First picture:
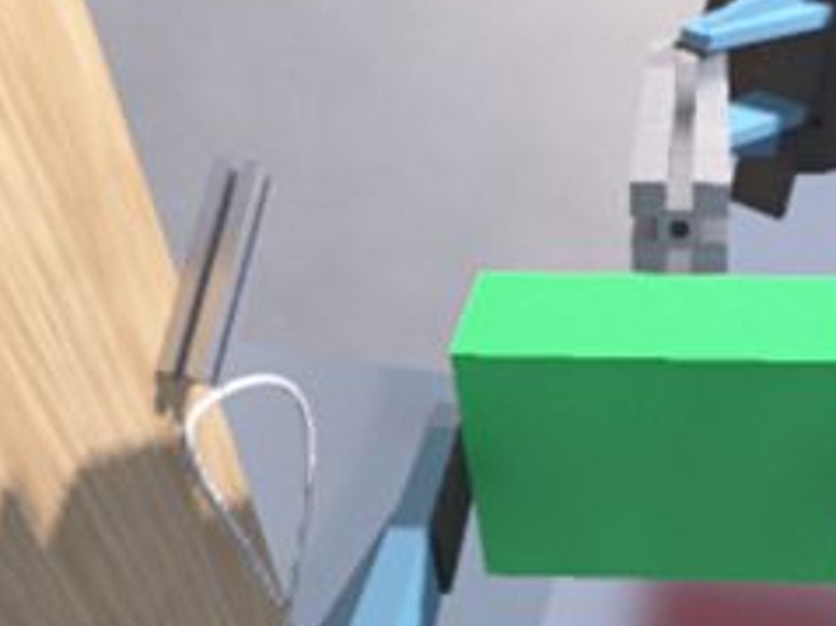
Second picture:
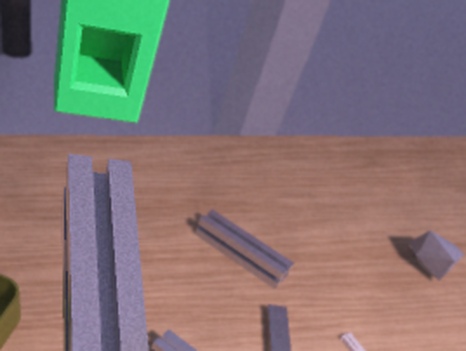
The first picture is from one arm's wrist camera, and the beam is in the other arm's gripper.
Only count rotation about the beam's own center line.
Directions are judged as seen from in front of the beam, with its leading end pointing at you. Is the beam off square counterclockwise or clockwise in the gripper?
Counterclockwise
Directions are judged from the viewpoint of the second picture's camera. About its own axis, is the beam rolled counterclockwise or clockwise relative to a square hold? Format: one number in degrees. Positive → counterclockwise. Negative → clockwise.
-11.0
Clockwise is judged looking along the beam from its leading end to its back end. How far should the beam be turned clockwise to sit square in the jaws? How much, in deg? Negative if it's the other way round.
+11.0
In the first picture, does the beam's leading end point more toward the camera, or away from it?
Toward
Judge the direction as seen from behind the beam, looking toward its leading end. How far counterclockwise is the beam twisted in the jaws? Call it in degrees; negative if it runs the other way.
-11.0
